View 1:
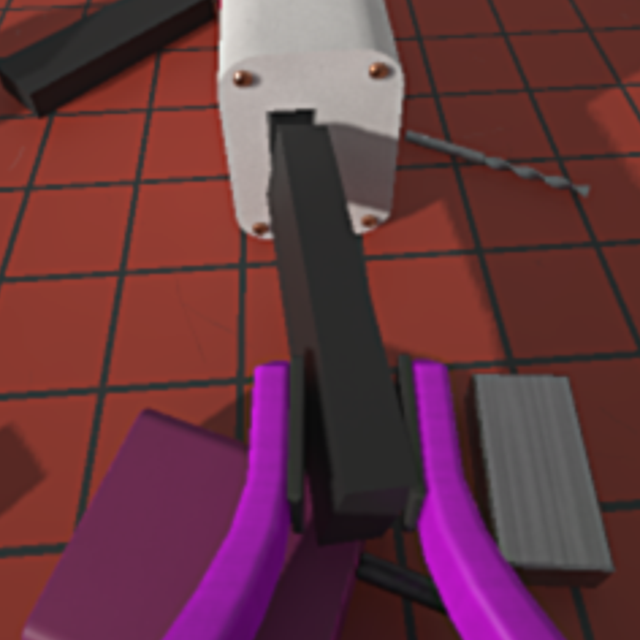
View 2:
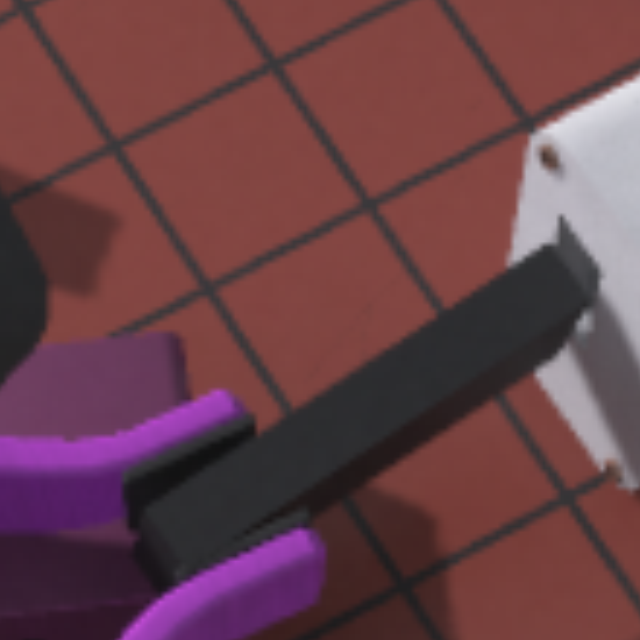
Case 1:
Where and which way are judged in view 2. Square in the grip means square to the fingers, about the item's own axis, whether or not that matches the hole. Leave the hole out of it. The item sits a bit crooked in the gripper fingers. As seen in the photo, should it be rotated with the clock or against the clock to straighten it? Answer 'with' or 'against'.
against
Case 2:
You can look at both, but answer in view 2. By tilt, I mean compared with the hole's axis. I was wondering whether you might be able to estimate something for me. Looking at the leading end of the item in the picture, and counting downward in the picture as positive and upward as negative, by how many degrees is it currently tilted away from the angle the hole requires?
-4.6°
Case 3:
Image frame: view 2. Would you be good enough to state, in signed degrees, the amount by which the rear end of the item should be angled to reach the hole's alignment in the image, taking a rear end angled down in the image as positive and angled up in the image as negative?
-4.6°
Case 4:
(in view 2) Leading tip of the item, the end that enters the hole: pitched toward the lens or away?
Away
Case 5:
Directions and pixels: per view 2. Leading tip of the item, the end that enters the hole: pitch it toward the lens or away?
Toward the lens
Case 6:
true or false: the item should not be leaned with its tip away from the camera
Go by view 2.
true
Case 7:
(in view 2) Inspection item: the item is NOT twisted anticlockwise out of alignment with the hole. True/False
True
